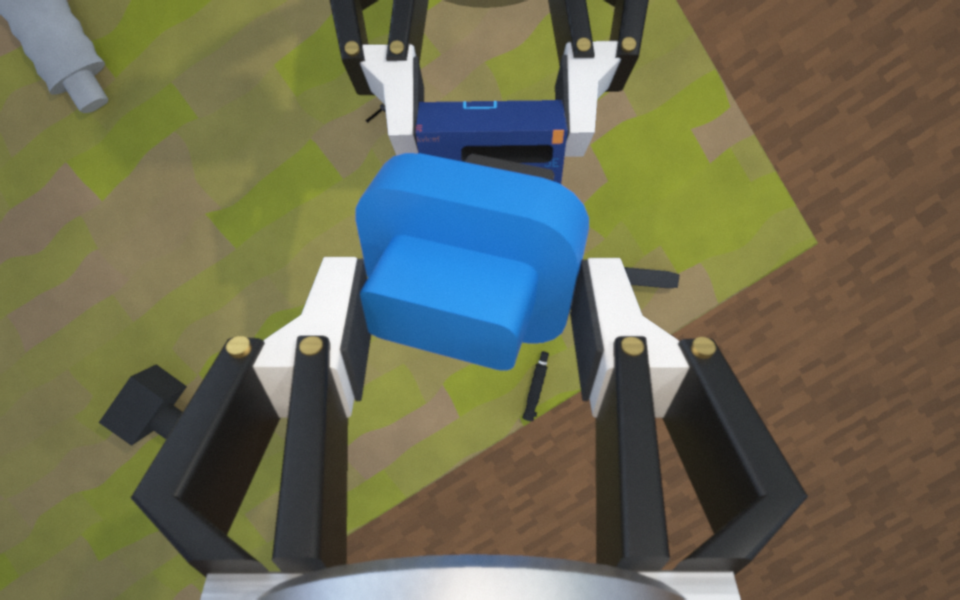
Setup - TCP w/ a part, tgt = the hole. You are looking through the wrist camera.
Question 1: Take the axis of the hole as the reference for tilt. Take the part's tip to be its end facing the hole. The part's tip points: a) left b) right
b
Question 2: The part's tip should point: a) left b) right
a
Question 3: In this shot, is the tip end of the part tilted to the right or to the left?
It's tilted to the right.
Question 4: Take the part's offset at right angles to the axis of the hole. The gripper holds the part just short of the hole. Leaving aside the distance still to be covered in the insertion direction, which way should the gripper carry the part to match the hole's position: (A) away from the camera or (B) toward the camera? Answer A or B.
A
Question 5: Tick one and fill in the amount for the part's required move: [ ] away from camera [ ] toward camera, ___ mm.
Away from camera, 3.1 mm
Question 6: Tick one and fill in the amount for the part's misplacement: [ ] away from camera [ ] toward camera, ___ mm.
Toward camera, 3.1 mm
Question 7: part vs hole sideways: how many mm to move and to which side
1.0 mm, left
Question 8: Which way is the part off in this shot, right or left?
It's off to the right.
